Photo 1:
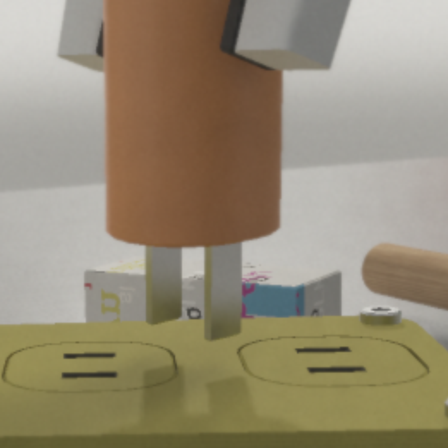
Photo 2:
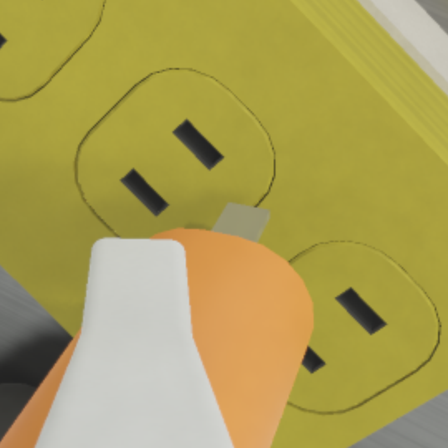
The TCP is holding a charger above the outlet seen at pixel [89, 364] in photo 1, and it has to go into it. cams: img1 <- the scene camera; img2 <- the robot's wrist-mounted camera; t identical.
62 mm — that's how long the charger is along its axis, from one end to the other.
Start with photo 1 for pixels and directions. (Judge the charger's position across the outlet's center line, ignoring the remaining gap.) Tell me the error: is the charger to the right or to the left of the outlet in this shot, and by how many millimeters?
To the right, 15.7 millimeters
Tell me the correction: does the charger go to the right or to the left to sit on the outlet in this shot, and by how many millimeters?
To the left, 15.7 millimeters
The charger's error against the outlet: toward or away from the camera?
Away
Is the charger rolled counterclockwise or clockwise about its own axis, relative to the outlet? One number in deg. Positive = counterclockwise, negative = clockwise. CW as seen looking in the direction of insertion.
40
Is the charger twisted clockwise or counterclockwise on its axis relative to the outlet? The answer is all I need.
Counterclockwise
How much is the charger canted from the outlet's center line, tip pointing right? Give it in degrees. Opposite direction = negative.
-1
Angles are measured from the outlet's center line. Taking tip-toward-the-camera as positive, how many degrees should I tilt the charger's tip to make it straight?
3 degrees
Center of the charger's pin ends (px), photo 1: (192,329)
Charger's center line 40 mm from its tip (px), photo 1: (193,65)
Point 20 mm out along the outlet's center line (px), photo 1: (85,235)
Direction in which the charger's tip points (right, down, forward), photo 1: [0.03, 0.97, 0.23]
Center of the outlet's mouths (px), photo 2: (170,169)
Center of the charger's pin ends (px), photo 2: (246,245)
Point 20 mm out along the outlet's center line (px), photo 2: (126,226)
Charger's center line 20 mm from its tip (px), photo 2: (207,320)
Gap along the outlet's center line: 4.6 mm
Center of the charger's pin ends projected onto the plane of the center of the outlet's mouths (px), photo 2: (253,232)
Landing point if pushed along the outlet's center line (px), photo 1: (193,358)
